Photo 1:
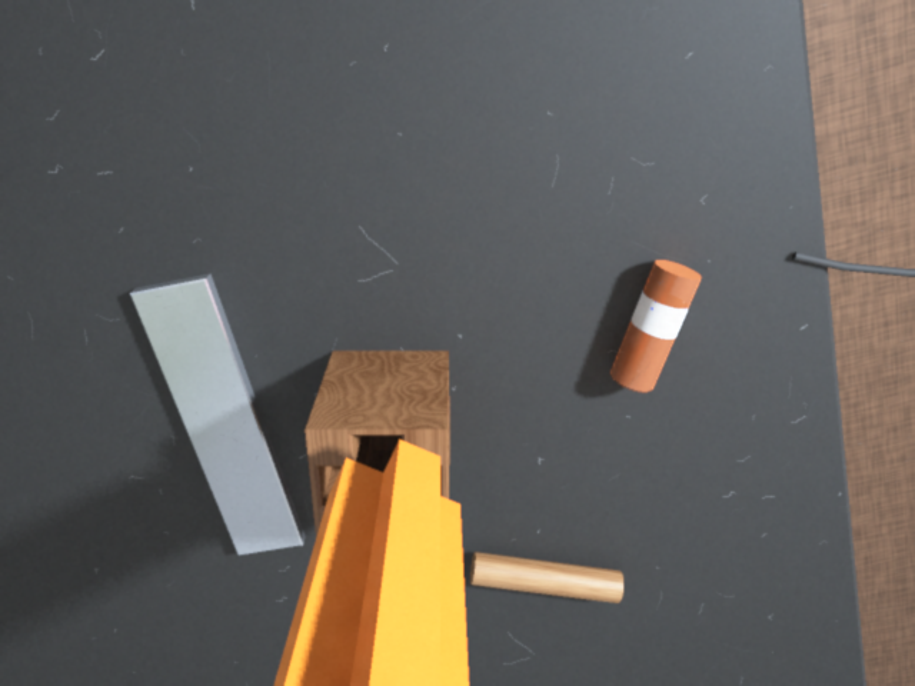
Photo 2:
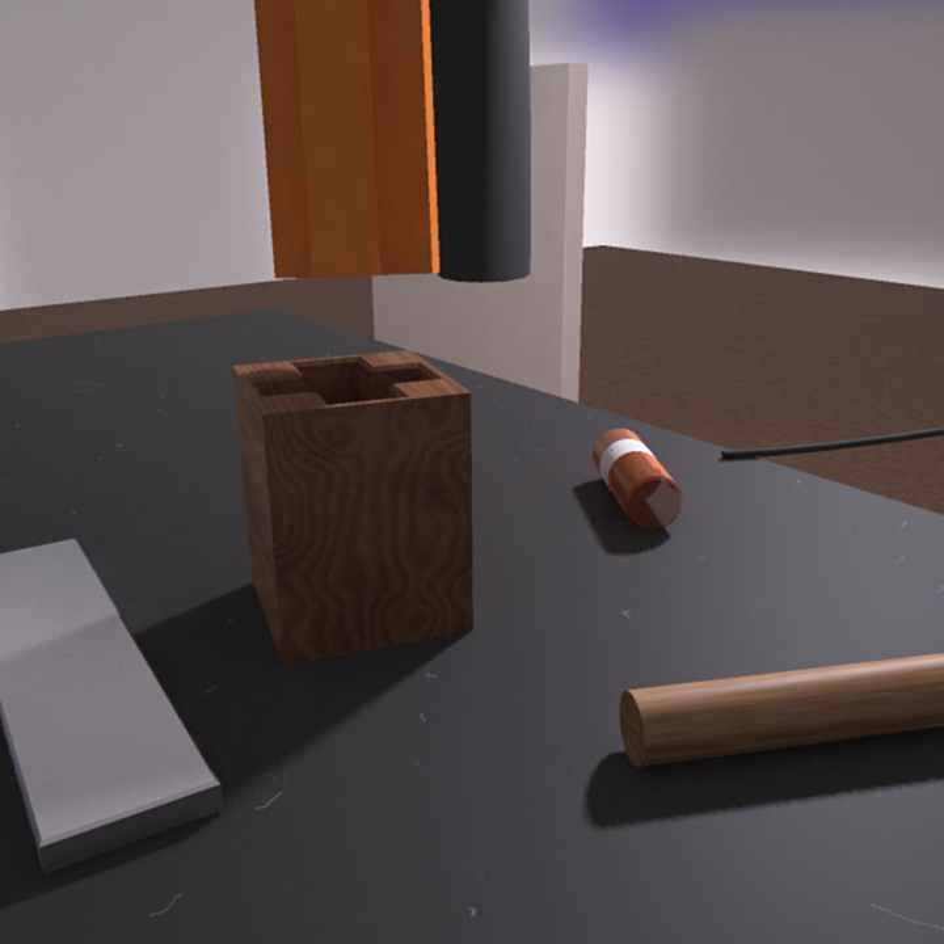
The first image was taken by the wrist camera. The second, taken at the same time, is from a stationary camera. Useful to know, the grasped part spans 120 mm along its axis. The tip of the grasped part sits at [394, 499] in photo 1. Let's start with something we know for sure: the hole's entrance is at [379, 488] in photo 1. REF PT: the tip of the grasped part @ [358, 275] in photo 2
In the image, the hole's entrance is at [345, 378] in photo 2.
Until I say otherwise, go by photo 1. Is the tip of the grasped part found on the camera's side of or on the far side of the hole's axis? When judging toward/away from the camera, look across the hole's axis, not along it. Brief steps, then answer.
Photo 1: leading end at [394, 499], hole at [379, 488]
Photo 2: leading end at [358, 275], hole at [345, 378]
Let g be the gap along the axis, d the offset away from photo 1's camera, and s the offset to the right in photo 1
s ≈ 4.9 mm
In photo 1 it looks 2.4 mm out along the axis: 0.59 g + 0.8 d - 0.01 s = 2.4
In photo 2 it looks 22.3 mm out along the axis: 0.97 g - 0.24 d + 0.02 s = 22.3
Solving: g = 20.0 mm, d = -11.7 mm
=> Camera's side
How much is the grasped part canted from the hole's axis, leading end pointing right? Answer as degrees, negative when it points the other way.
0
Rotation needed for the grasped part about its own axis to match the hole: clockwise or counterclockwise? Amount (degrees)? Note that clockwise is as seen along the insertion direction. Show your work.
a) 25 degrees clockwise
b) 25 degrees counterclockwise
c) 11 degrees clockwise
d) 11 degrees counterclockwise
Across its leading end, its midline runs from [337, 476] to [450, 521]
Matched to the hole, that would run from [333, 499] to [456, 498]
So it's rolled about 25° clockwise
=> b
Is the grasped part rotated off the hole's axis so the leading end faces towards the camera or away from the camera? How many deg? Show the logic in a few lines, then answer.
If it were straight, the grasped part would be seen about 37° from end-on
It's seen about 30° from end-on
Its back end leans 37 - 30 = 7° towards the camera, so its leading end points away from the camera
=> Away, 7 degrees
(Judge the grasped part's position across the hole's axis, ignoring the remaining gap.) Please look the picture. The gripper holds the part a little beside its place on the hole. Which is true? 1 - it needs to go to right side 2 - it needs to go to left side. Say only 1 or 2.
2
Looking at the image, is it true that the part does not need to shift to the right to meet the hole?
Yes
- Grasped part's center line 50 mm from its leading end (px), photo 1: [381, 617]
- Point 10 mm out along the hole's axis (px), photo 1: [376, 508]
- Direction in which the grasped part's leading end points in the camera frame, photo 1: [-0.02, -0.30, 0.95]
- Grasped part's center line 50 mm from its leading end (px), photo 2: [344, 30]
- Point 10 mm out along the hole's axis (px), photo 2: [342, 332]
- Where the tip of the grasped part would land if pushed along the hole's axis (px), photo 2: [362, 364]
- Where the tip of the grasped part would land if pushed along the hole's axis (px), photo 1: [399, 458]
